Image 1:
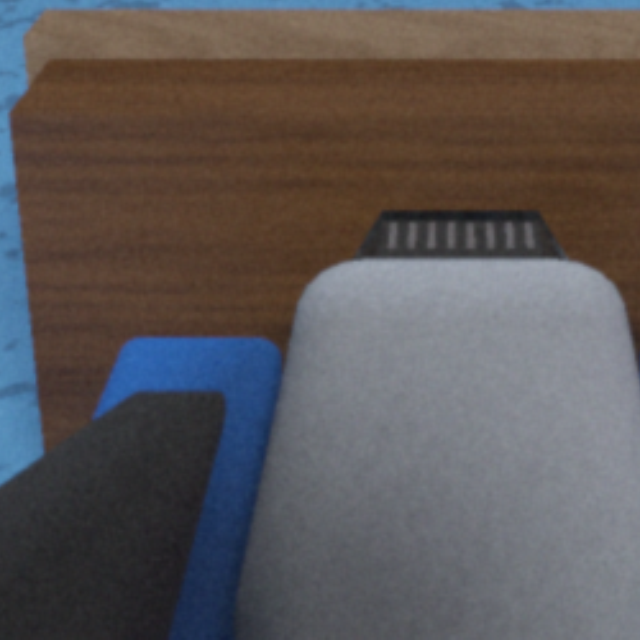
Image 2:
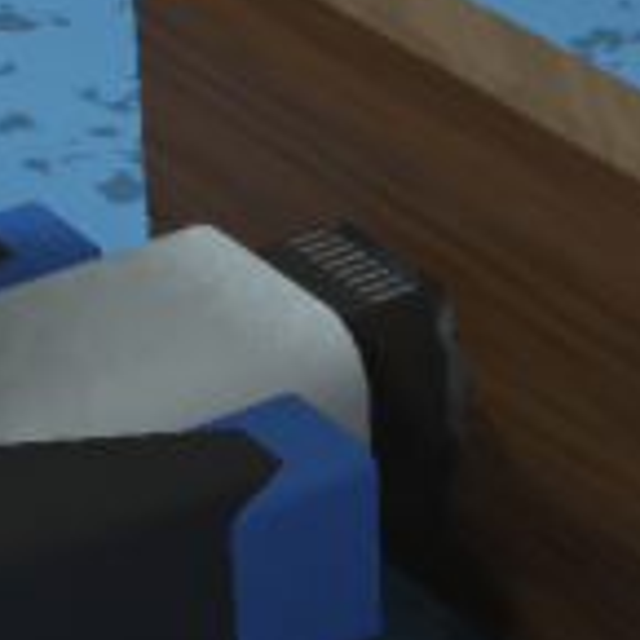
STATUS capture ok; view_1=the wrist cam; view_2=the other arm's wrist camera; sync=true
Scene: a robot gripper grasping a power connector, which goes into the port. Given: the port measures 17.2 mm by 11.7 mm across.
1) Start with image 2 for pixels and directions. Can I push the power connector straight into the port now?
Yes. It's lined up and straight, so push it straight in.
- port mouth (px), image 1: (460, 276)
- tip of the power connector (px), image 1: (461, 284)
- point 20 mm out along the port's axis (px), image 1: (459, 458)
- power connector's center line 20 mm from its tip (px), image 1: (460, 472)
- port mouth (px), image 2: (392, 322)
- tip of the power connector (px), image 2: (378, 327)
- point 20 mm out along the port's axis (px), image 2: (148, 409)
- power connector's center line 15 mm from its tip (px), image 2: (196, 392)
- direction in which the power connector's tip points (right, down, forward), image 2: [0.86, -0.29, 0.42]
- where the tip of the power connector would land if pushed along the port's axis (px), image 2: (393, 322)
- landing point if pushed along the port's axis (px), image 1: (461, 275)
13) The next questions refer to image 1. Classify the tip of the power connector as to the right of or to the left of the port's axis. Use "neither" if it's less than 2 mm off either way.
neither
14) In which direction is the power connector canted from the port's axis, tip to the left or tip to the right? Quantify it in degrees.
0°
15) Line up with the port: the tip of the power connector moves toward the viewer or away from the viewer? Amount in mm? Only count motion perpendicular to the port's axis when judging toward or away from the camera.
0.0 mm
